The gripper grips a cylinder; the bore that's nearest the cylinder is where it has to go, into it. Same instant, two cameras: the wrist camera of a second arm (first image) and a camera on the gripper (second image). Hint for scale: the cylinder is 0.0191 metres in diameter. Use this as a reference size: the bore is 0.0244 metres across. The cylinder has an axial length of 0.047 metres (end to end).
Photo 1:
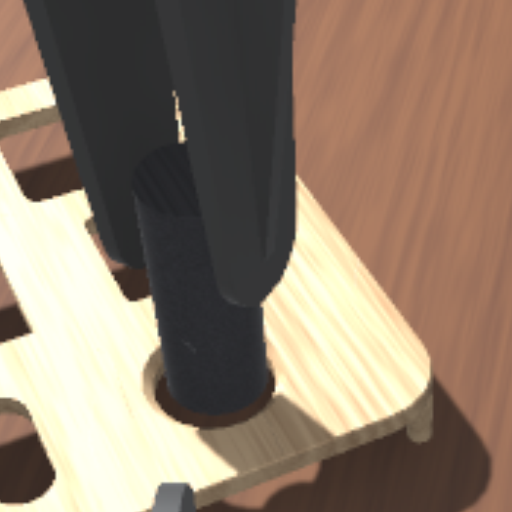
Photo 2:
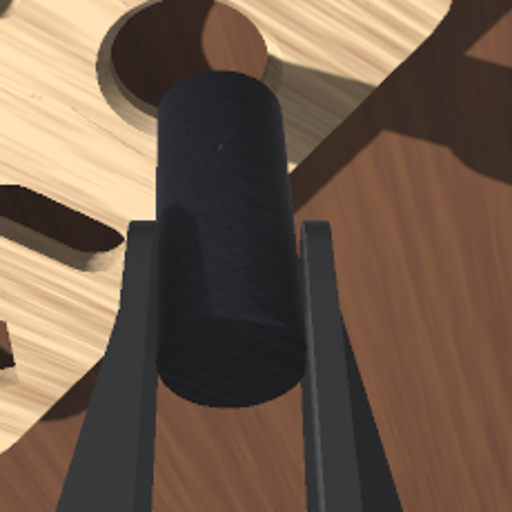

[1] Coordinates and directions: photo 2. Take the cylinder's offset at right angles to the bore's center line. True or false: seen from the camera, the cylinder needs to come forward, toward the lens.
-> True
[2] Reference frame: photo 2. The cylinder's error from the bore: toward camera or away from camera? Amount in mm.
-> Away from camera, 4.6 mm.
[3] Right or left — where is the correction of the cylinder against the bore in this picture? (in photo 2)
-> Left
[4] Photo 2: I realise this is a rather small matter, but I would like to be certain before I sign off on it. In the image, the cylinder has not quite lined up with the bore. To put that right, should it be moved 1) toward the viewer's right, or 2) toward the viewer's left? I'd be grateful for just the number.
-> 2
